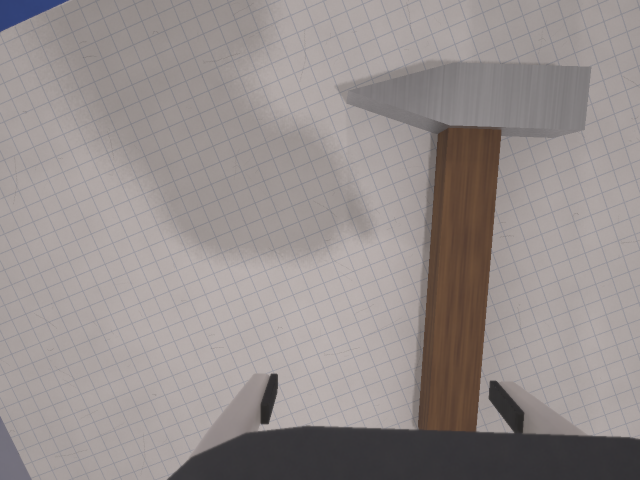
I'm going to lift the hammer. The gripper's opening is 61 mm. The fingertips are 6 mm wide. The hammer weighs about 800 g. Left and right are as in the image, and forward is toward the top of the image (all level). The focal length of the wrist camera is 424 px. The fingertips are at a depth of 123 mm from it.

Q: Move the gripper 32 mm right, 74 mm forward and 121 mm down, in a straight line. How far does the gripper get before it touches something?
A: About 138 mm
